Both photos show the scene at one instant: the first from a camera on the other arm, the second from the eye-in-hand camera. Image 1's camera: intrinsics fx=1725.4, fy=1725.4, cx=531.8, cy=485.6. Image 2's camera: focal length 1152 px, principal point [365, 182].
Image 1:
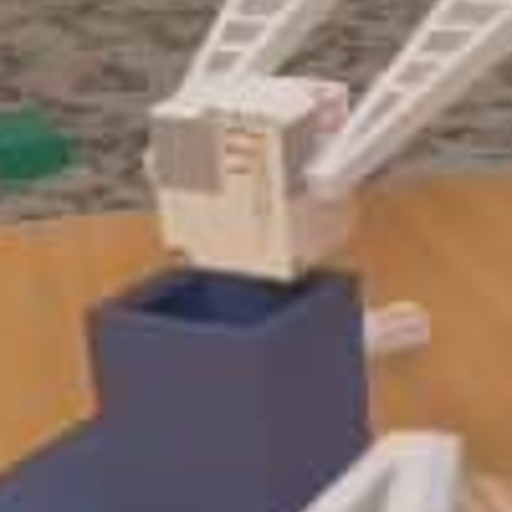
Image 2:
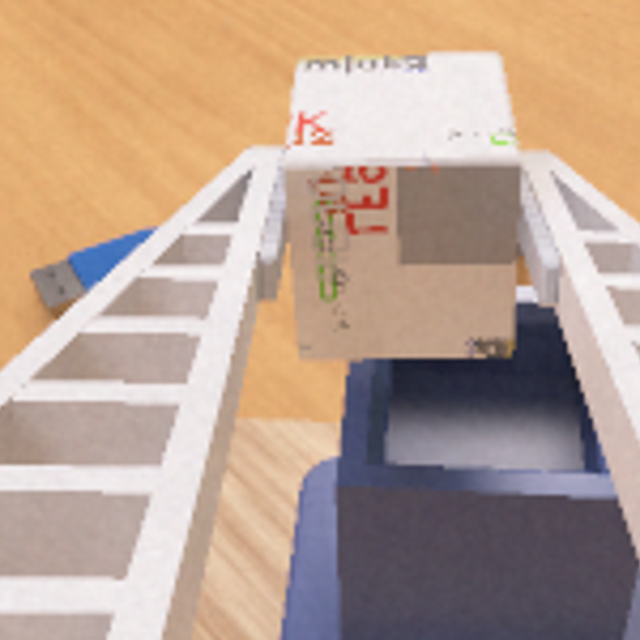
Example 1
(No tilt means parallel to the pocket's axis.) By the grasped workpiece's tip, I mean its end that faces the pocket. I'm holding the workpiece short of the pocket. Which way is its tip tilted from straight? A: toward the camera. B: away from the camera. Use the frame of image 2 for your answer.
A
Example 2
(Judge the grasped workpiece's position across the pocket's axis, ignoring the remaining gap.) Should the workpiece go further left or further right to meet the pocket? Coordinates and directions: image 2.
right
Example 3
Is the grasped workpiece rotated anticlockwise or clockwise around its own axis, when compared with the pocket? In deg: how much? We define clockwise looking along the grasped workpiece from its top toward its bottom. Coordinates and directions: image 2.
3° anticlockwise
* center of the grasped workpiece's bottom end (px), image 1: [263, 247]
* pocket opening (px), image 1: [224, 291]
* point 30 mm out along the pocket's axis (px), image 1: [209, 136]
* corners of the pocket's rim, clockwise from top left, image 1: [123, 305], [204, 260], [322, 277], [246, 325]
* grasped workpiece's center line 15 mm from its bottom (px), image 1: [256, 169]
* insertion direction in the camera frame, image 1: [0.02, 0.89, 0.45]
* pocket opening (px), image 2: [489, 378]
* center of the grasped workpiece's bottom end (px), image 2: [403, 295]
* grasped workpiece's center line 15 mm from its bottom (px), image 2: [402, 198]
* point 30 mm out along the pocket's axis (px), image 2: [504, 195]
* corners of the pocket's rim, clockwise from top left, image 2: [391, 306], [582, 313], [603, 462], [382, 452]
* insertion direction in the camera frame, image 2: [0.00, 0.81, 0.58]
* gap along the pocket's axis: 11 mm
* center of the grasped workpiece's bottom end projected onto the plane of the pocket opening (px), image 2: [402, 358]
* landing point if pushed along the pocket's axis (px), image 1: [268, 305]
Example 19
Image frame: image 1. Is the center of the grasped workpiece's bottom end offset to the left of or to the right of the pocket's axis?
right
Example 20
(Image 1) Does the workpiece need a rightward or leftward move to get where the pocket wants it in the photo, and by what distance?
Leftward, 8 mm
